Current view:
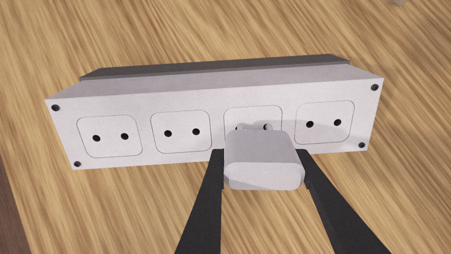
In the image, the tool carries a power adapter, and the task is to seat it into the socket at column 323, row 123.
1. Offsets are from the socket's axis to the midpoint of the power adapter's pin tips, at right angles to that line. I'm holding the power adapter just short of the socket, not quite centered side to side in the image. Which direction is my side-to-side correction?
Rightward.
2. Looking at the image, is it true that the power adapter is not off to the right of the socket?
Yes
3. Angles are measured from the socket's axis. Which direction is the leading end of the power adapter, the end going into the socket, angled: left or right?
right
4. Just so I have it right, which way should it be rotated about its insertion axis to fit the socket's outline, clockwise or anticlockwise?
Anticlockwise
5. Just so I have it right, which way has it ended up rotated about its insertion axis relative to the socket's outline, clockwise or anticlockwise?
Clockwise
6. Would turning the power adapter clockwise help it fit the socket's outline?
No.
